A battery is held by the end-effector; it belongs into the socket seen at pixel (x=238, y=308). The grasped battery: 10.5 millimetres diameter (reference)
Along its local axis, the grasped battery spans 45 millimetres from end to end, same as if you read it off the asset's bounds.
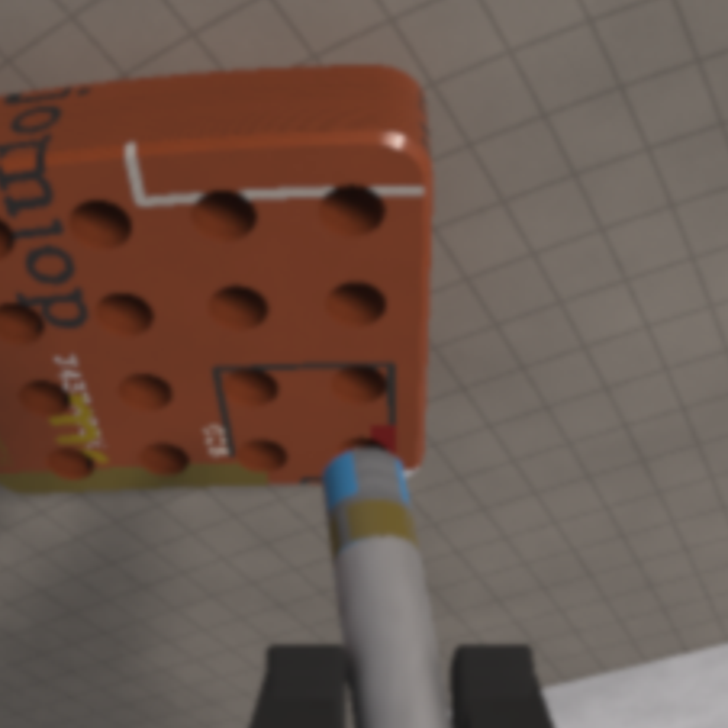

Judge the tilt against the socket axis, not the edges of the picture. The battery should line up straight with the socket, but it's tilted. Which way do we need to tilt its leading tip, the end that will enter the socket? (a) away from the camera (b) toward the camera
b

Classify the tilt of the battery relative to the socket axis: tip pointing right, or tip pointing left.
Left

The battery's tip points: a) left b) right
a

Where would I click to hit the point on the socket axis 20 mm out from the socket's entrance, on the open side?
(229, 385)

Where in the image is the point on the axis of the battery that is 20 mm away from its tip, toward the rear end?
(382, 602)

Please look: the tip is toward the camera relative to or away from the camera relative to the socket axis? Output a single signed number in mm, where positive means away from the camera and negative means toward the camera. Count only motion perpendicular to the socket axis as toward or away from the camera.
-27

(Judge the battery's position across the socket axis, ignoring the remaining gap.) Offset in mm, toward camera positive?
27 mm

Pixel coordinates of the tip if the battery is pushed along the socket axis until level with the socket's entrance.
(362, 199)

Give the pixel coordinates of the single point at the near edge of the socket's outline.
(238, 285)

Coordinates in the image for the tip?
(362, 474)

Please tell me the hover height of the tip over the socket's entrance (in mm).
60

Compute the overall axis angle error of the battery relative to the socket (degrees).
8
